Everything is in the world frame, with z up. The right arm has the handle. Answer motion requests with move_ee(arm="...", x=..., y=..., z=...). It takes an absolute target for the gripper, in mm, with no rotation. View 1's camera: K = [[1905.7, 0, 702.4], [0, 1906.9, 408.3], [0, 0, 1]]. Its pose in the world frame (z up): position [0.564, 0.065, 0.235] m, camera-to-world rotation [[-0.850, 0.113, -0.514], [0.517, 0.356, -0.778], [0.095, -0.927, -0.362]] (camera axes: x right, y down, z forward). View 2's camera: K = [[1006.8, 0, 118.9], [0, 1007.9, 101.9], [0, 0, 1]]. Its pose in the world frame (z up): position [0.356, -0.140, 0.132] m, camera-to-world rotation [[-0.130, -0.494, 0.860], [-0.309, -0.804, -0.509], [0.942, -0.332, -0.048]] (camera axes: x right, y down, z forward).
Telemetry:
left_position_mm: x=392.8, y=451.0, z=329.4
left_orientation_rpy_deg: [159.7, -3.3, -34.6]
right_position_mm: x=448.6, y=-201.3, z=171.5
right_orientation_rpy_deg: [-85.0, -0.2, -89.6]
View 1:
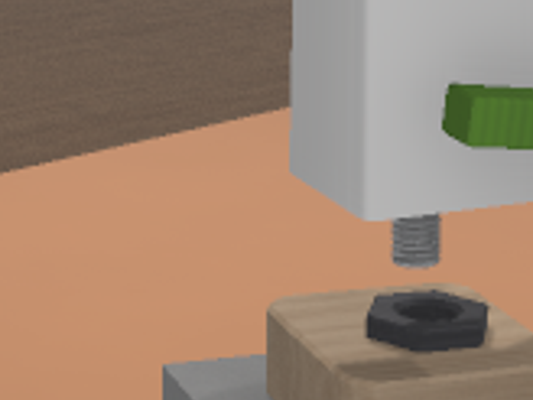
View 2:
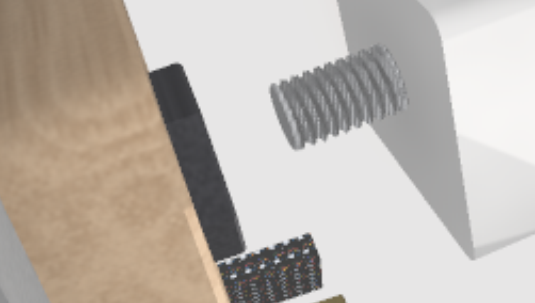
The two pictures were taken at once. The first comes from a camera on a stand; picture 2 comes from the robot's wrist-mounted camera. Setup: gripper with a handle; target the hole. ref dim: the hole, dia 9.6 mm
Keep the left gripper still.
move_ee(arm="left", x=392.8, y=451.0, z=329.4)
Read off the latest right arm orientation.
[-85.0, -0.2, -89.6]
